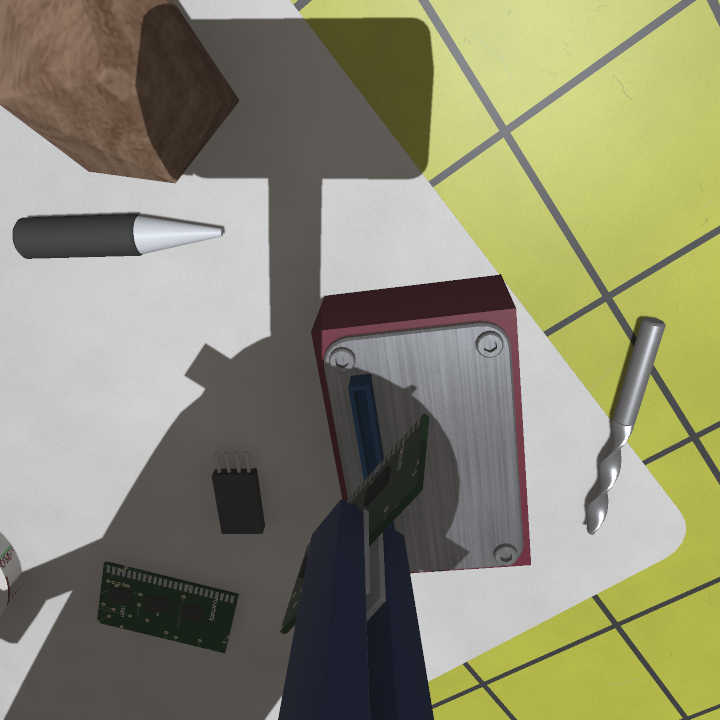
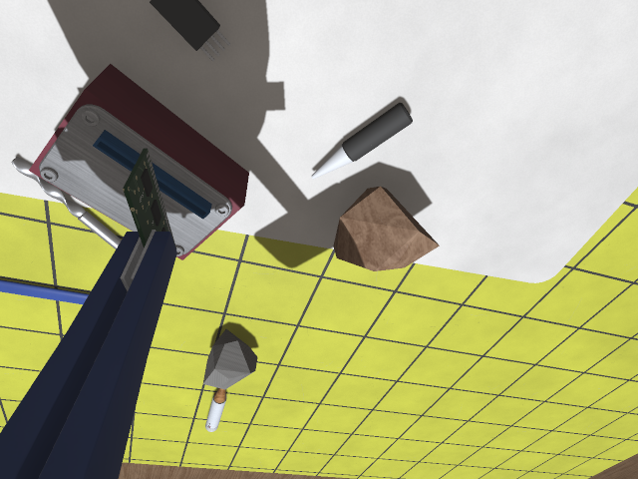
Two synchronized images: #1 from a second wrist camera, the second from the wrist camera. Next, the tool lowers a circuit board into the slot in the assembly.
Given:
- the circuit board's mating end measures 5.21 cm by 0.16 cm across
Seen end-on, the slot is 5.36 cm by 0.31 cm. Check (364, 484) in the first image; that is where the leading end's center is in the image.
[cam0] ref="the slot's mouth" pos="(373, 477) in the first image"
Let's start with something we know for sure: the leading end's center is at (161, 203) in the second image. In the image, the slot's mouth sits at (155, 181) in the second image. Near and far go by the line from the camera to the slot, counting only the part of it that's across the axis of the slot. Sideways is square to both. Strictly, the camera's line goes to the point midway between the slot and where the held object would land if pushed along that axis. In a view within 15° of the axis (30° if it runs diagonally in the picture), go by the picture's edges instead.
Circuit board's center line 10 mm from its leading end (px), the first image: (359, 507)
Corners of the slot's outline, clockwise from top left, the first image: (353, 391), (365, 389), (391, 555), (380, 556)
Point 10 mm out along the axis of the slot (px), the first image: (371, 499)
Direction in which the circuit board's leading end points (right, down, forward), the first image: [0.14, -0.40, 0.91]
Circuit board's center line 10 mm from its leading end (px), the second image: (157, 216)
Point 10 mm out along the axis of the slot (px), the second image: (149, 194)
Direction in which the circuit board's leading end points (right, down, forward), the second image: [-0.11, -0.62, 0.78]
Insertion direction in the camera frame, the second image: [-0.05, -0.66, 0.75]
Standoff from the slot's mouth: 11.6 mm
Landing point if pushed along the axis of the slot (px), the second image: (167, 188)
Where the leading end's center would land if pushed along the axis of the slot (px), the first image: (367, 459)

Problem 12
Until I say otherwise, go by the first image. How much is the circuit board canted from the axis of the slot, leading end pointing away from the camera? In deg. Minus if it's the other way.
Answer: -1

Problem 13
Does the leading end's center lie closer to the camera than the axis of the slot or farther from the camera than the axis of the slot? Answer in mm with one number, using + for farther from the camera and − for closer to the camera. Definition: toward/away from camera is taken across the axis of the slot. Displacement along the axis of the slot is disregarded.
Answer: -5.5

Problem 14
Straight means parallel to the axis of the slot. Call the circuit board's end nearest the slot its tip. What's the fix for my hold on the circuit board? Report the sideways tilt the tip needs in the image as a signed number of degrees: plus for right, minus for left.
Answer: -4°

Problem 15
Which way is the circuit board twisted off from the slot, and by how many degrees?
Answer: Clockwise, 43°

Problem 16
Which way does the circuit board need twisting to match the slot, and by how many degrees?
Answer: Counterclockwise, 43°

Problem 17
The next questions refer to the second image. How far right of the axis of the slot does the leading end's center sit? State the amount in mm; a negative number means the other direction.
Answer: 5.8
